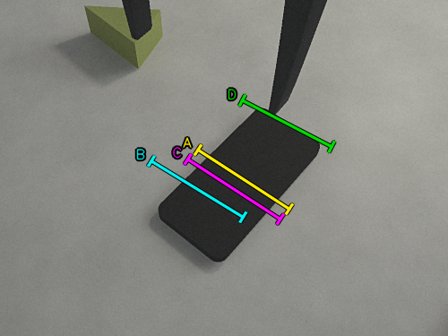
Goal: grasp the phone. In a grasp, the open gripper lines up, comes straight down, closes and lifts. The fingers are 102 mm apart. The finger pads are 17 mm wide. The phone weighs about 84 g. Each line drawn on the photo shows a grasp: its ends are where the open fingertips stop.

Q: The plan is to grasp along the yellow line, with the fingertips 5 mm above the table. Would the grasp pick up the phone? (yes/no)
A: yes
